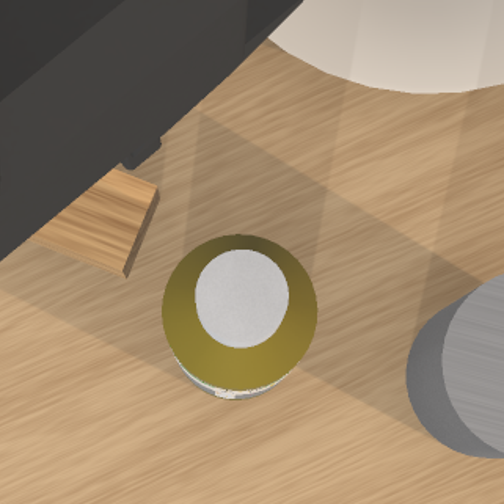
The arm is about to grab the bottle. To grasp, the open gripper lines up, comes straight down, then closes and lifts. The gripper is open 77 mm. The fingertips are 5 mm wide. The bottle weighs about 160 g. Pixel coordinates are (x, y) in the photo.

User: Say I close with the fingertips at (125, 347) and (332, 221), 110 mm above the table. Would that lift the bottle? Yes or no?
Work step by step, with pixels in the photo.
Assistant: Way in: clear.
The fingers overlap it by 19 mm from their tips.
Width at the pads: 25 mm
Once gripped, the pads press on it about 15° from head-on.
Weight: about 160 g
Center of mass: (237, 322), 7 mm horizontally from the middle of where it's gripped
The pads can hold that.
Answer: Yes
